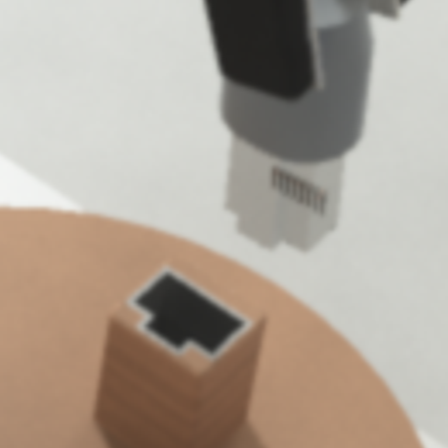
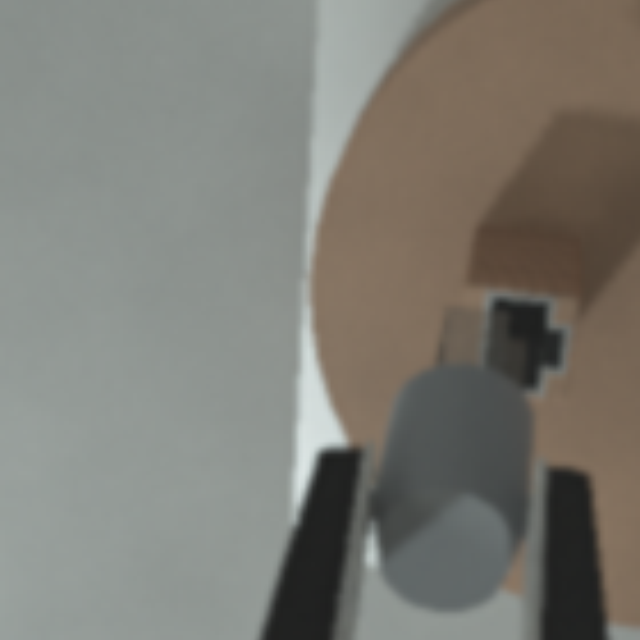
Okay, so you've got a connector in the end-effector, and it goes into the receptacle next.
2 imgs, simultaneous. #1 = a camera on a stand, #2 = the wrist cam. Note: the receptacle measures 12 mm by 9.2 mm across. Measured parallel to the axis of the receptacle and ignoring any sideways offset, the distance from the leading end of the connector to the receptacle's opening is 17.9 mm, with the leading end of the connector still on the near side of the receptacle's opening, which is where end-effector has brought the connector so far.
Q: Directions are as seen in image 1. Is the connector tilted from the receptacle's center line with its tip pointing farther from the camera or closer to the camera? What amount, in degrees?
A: 2° closer

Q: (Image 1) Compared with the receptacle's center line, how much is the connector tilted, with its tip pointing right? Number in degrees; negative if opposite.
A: 4

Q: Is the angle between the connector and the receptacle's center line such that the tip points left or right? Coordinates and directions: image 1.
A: right

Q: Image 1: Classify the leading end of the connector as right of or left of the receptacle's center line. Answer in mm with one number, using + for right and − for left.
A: 8.5

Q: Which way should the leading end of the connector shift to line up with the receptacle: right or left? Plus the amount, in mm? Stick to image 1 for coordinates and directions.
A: 8.5 mm left

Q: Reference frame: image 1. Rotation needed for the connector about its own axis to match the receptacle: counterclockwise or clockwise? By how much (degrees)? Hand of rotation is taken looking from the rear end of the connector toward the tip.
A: 0°
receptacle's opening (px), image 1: [189, 312]
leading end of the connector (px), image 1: [280, 218]
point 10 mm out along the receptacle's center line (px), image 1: [200, 253]
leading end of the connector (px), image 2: [473, 354]
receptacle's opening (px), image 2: [515, 344]
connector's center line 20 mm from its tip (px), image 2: [457, 462]
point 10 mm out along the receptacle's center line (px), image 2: [511, 383]
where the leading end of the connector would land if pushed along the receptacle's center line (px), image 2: [485, 285]
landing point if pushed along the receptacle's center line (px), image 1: [259, 325]

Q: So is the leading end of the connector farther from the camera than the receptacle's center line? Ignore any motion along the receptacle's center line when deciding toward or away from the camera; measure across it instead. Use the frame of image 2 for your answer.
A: no
